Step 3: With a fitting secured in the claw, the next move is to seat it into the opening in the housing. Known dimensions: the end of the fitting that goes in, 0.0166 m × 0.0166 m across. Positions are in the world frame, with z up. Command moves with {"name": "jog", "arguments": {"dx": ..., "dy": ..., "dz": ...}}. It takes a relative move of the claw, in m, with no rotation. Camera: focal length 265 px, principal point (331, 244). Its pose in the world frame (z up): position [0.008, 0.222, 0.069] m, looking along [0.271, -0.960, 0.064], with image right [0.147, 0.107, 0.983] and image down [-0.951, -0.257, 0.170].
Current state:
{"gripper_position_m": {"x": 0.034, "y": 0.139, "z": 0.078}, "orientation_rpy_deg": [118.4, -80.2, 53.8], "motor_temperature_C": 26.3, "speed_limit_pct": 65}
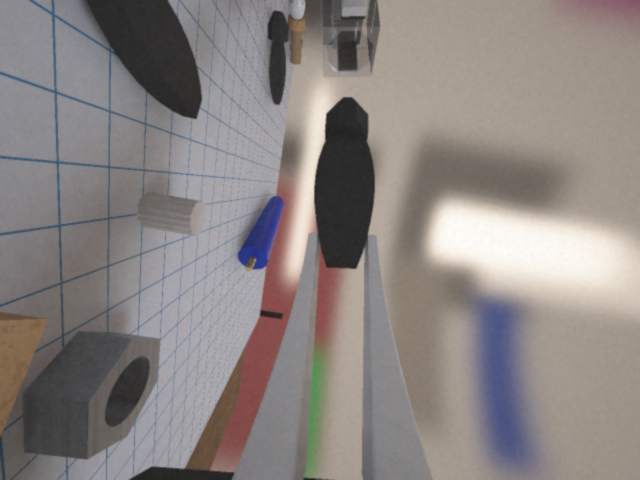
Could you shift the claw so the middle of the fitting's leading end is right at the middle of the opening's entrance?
{"name": "jog", "arguments": {"dx": 0.027, "dy": 0.000, "dz": -0.003}}
